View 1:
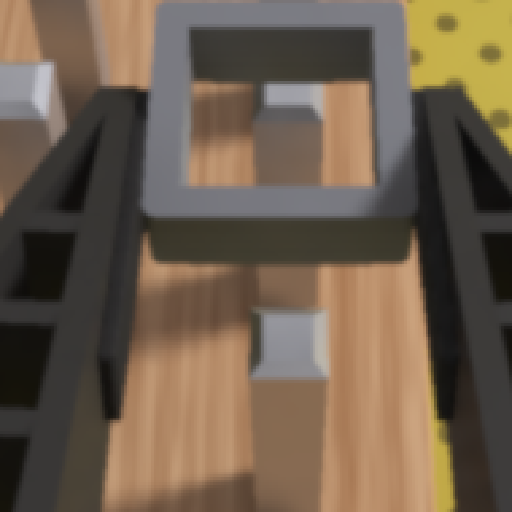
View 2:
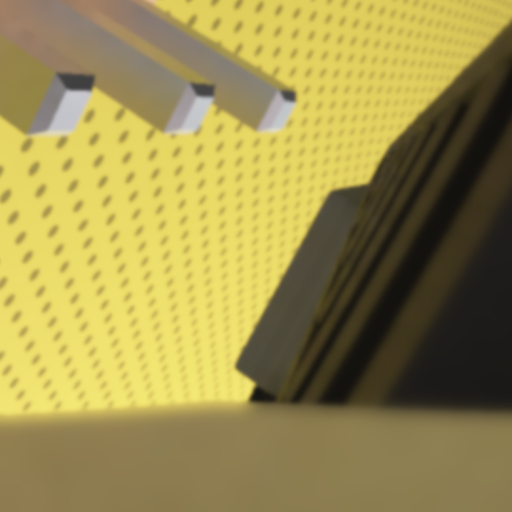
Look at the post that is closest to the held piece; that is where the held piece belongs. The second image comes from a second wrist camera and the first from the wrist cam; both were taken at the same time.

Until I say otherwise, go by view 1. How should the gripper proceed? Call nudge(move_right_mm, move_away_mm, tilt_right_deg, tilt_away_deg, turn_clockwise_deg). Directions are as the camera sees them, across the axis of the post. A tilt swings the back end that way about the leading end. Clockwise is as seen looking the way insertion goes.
nudge(0.7, -1.1, 0, 0, 0)
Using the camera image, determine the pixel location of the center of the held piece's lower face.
(280, 157)
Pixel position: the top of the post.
(288, 337)
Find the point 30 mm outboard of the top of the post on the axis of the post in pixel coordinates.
(288, 208)
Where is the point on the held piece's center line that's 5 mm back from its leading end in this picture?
(280, 128)
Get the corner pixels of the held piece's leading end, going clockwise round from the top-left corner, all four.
(162, 56), (399, 56), (411, 265), (149, 265)
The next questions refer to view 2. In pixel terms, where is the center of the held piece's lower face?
(317, 267)
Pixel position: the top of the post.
(70, 111)
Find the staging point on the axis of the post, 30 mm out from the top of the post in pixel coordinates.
(257, 238)
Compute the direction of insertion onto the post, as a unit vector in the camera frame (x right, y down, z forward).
[-0.82, -0.50, 0.28]
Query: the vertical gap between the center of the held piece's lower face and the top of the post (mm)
37.6 mm
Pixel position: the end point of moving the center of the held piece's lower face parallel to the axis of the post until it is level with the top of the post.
(77, 106)
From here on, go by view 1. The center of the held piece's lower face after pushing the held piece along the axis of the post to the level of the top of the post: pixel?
(281, 329)
